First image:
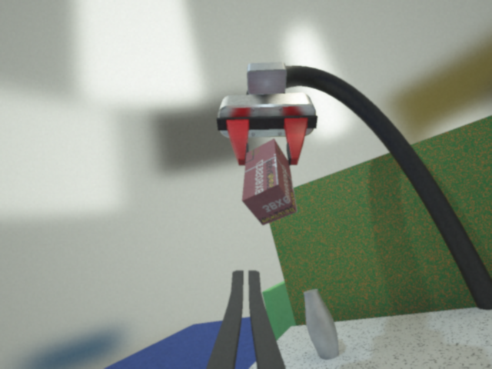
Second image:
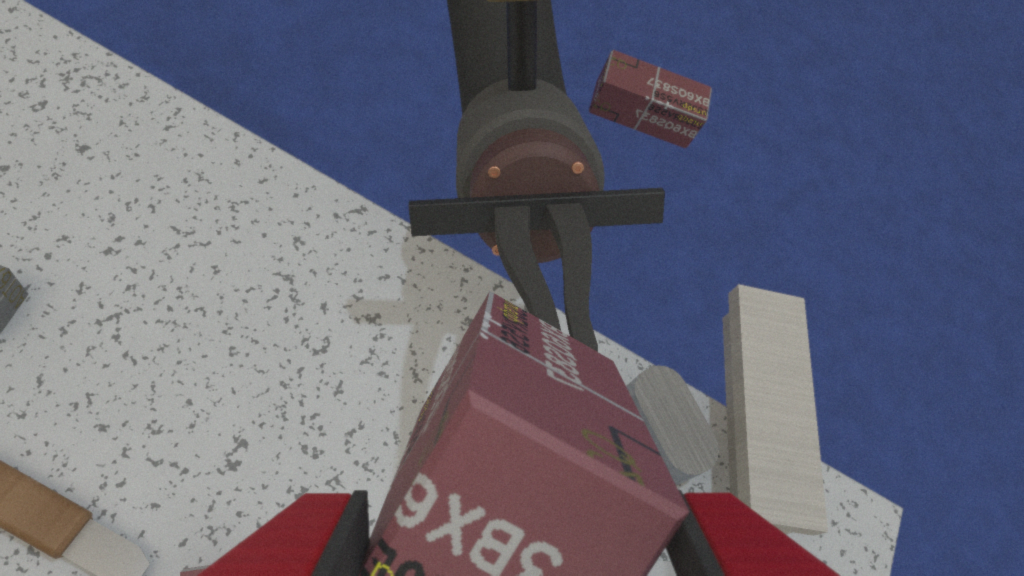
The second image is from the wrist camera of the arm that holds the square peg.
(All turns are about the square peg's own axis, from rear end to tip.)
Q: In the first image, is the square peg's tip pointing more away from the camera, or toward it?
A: toward
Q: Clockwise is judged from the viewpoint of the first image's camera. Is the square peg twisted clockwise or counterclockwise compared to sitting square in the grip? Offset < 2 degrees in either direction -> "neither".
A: counterclockwise
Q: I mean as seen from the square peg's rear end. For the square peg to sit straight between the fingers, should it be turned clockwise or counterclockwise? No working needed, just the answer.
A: counterclockwise
